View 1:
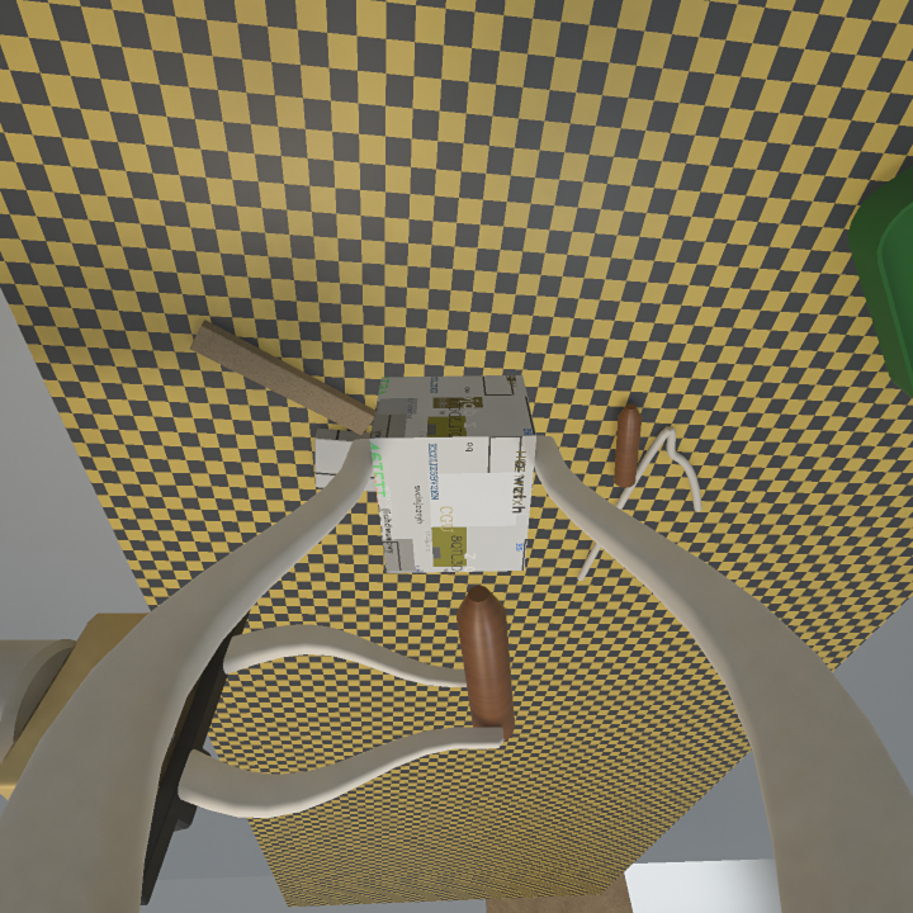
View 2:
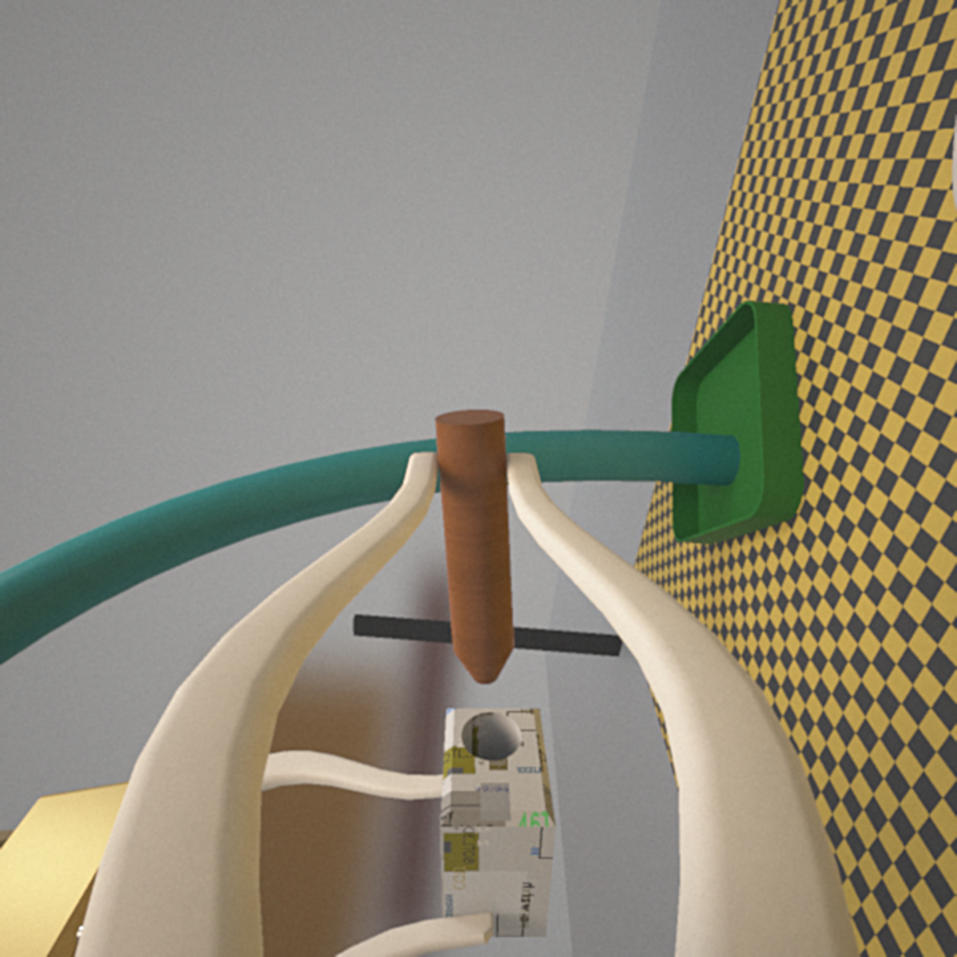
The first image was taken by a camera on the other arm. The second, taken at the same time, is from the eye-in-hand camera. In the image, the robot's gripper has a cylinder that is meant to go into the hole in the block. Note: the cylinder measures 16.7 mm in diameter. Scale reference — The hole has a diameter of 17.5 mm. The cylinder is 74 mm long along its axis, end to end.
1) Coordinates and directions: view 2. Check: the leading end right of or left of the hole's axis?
left
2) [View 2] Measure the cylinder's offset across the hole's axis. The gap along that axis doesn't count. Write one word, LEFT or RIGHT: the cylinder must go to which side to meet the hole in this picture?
RIGHT
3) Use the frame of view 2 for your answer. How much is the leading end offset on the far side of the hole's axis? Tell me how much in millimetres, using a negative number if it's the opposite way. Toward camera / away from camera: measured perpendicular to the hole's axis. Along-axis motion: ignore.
+1
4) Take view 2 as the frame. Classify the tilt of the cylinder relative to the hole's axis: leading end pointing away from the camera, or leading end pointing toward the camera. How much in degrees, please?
toward, 5°
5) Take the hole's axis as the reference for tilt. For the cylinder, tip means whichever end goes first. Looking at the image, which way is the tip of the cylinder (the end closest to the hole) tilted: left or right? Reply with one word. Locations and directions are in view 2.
right
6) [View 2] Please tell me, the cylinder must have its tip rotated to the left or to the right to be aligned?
To the left.
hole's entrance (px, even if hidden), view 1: [477, 542]
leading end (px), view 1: [478, 593]
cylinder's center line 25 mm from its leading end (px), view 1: [484, 643]
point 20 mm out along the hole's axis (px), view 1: [476, 586]
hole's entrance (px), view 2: [491, 735]
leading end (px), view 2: [485, 676]
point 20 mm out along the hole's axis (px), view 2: [492, 681]
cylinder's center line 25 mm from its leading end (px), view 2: [480, 596]
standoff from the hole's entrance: 21 mm
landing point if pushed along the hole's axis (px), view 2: [484, 733]
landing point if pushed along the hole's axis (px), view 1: [479, 547]
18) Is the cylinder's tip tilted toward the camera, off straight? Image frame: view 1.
No.
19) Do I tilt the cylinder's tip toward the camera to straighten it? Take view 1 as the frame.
Yes.
